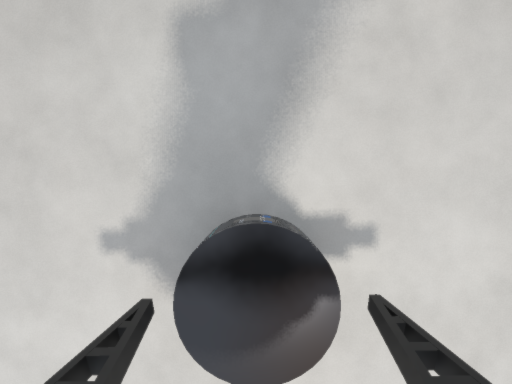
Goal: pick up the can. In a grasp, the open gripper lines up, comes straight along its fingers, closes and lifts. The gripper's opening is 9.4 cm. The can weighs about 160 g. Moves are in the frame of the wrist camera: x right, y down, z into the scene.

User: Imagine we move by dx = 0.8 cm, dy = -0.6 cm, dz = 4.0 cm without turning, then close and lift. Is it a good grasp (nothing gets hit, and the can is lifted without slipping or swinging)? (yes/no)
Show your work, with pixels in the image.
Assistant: Open fingertips: (194, 266) and (353, 263)
Their height above the table: 1.2 cm
Way in: a finger hits the can at (183, 300).
Answer: no

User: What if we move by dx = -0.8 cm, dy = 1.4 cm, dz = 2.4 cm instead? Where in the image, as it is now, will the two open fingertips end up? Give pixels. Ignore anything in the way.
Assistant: (156, 311) and (333, 308)

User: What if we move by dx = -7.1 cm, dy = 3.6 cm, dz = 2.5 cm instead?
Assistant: (38, 352) and (214, 349)

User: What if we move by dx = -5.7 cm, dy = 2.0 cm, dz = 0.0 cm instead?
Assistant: (24, 350) and (237, 346)

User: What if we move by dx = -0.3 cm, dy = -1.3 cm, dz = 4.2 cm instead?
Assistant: (175, 253) and (332, 250)

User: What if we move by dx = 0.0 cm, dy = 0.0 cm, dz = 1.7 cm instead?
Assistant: (166, 291) and (354, 287)

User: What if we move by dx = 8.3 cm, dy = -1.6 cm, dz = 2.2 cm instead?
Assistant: (328, 257) and (509, 253)

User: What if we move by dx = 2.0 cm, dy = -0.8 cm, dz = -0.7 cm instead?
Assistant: (194, 293) and (423, 289)
